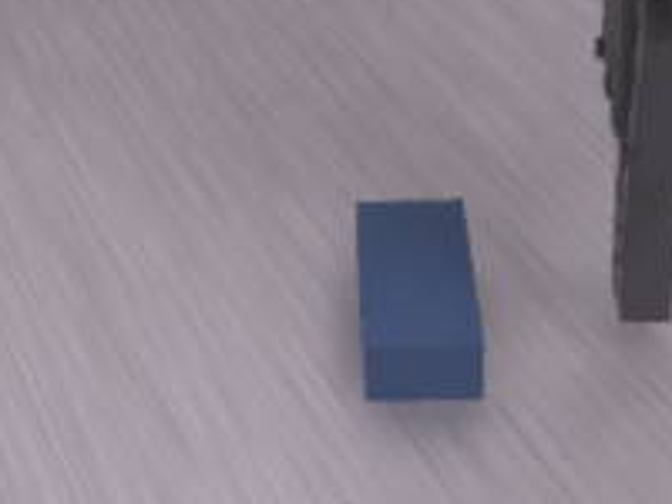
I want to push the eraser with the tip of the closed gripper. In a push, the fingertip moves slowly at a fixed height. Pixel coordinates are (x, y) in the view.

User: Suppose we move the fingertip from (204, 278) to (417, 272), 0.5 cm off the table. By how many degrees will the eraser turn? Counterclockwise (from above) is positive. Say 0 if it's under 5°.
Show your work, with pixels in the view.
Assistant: In the view, it goes mostly right.
The center of mass is at (416, 295). Projected to the push's height, it's at (416, 302).
The push's line passes above the center of mass.
Pushing right, above the center of mass, turns it clockwise.
Answer: -23
